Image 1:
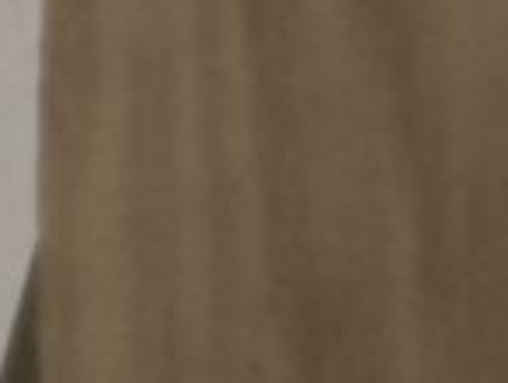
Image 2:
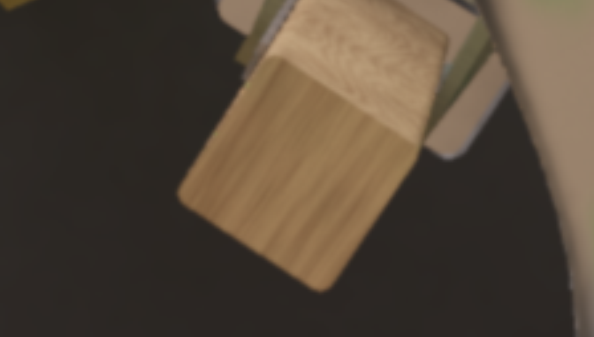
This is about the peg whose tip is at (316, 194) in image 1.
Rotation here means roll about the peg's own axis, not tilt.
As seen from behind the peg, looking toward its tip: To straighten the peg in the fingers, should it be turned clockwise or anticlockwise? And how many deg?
2° clockwise
